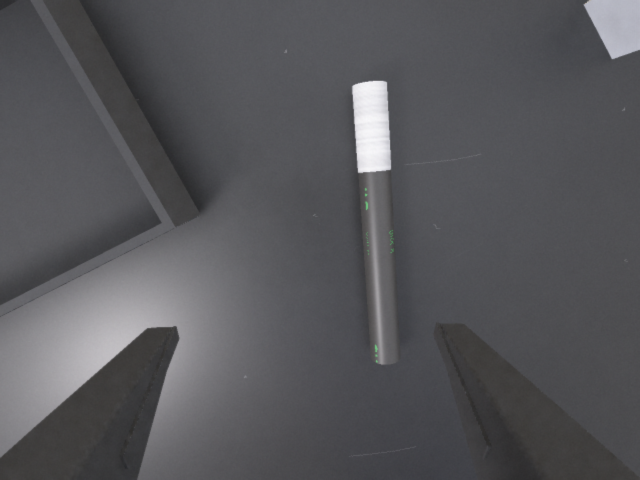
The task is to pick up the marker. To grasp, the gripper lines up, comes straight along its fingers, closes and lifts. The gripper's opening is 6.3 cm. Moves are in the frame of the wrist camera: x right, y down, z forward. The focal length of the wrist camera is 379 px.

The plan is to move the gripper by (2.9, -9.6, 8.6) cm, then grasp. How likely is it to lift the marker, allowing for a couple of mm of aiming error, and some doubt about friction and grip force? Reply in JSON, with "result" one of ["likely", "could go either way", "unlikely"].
{"result": "likely"}
